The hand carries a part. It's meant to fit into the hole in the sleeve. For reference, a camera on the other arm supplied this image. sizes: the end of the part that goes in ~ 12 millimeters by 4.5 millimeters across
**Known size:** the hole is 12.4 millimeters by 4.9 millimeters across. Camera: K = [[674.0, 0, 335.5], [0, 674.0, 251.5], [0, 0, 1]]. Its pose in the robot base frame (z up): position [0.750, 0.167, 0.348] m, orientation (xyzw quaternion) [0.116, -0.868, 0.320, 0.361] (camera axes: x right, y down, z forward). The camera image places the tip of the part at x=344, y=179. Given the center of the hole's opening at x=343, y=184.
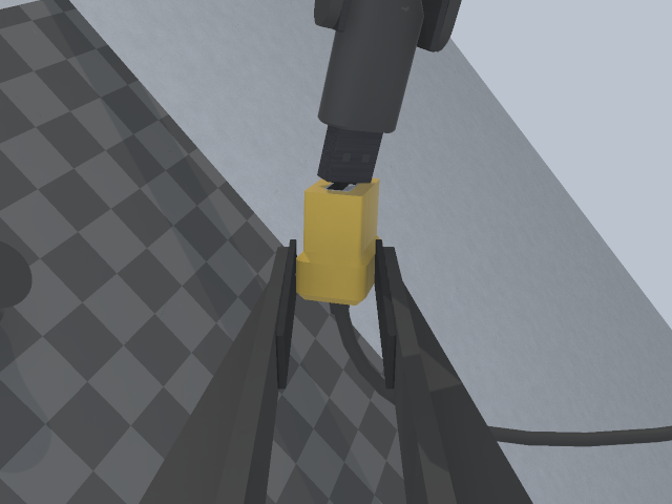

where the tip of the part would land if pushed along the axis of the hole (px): x=344, y=184
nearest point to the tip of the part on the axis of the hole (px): x=344, y=179
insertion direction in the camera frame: [-0.03, 0.95, 0.30]
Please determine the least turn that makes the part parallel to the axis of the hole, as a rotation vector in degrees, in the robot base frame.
[7, 9, 1]
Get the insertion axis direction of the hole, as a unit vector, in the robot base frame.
[-0.55, 0.54, -0.63]
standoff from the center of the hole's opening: 1.1 mm
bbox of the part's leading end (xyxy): [316, 175, 371, 183]
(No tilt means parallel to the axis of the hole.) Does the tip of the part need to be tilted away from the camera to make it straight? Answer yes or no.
no
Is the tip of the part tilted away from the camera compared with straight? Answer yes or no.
yes
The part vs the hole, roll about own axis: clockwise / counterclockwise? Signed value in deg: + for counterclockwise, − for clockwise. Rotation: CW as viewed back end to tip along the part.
-40
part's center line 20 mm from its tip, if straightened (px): x=347, y=85
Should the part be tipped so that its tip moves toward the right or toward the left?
Its tip should move toward the right.
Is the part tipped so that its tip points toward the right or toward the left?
Its tip points toward the left.
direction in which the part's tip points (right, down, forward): [-0.22, 0.91, 0.35]
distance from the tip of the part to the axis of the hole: 0.0 mm
